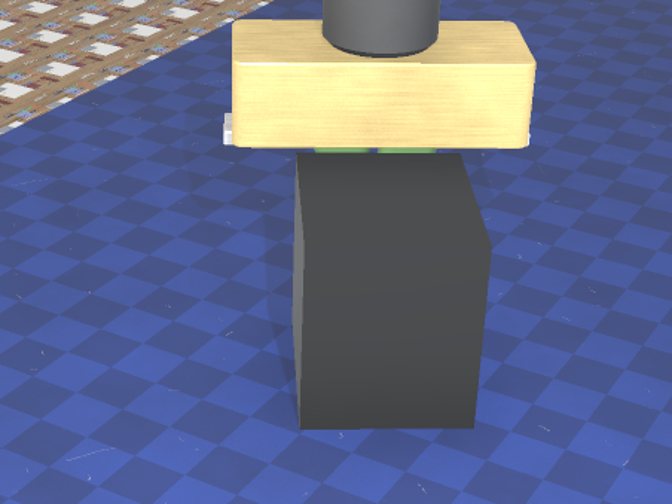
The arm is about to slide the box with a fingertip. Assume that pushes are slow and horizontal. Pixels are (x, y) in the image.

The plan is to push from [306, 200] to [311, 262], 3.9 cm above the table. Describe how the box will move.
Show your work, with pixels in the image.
In the image, it goes mostly down.
The center of mass is at [382, 286].
The push's line passes left of the center of mass.
Pushing down, left of the center of mass, turns it counterclockwise.
Answer: It slides, and turns counterclockwise by about 5° (seen from above).
